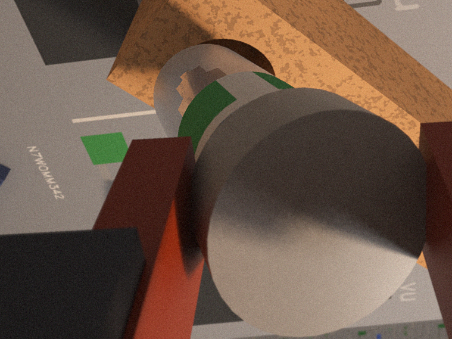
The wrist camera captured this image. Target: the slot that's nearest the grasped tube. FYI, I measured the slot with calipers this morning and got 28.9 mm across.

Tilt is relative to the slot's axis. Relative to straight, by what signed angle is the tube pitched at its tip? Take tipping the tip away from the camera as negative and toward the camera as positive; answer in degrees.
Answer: -26°
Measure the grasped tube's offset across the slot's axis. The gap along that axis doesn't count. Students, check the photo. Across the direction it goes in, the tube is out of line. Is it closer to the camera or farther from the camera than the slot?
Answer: Closer
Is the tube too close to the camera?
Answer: Yes.
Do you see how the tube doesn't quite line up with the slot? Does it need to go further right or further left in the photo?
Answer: It needs to go further right.
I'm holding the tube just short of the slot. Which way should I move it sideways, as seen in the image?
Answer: Right.
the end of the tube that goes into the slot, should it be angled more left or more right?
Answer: right
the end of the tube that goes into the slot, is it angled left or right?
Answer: left
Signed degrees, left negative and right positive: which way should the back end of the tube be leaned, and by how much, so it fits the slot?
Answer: -15°
